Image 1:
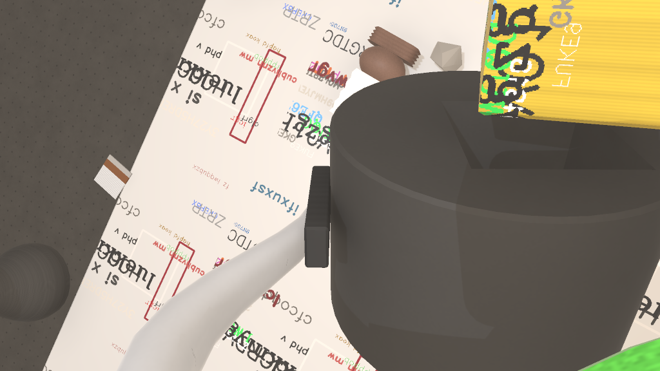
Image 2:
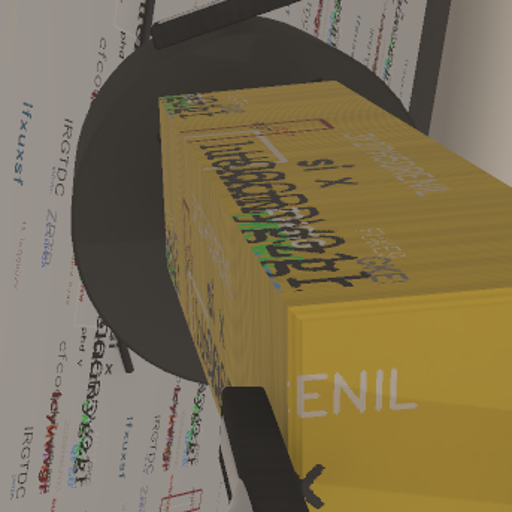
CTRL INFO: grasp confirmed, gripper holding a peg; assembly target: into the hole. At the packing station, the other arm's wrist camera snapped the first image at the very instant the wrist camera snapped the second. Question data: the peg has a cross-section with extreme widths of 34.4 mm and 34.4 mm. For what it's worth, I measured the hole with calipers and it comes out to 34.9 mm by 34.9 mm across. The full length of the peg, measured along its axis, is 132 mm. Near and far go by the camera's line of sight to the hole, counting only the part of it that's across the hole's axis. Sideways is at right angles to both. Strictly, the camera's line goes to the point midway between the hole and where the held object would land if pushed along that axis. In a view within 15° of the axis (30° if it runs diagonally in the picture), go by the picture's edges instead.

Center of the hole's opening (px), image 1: (533, 130)
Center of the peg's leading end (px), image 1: (562, 90)
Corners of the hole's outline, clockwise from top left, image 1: (440, 101), (581, 101), (656, 169), (471, 168)
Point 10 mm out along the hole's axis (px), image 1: (543, 87)
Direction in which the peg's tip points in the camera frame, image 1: [0.03, 0.84, 0.55]
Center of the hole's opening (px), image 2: (260, 186)
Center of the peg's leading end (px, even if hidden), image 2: (247, 175)
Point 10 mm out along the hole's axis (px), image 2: (266, 197)
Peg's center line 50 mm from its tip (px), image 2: (297, 241)
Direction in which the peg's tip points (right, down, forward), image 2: [0.00, -0.41, 0.91]
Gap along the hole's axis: 8.5 mm
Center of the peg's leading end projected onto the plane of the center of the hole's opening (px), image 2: (242, 167)
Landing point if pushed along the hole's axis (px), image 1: (553, 126)

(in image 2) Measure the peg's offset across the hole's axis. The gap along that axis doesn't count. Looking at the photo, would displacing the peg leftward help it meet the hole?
No

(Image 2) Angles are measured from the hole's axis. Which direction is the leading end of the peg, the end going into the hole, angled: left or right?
left

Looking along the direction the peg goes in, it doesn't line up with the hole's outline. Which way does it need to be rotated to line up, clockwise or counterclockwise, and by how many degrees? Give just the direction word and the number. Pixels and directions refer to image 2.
counterclockwise 14

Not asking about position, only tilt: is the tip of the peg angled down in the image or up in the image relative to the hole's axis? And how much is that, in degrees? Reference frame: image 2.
Up, 1 degree

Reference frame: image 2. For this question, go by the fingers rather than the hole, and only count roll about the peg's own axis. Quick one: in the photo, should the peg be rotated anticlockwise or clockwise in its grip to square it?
It should be rotated clockwise in its grip.

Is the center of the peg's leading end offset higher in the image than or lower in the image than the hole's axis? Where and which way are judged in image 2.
Higher

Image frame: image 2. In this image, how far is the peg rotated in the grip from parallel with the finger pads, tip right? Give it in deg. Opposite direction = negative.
-3

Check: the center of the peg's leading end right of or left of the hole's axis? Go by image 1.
Right
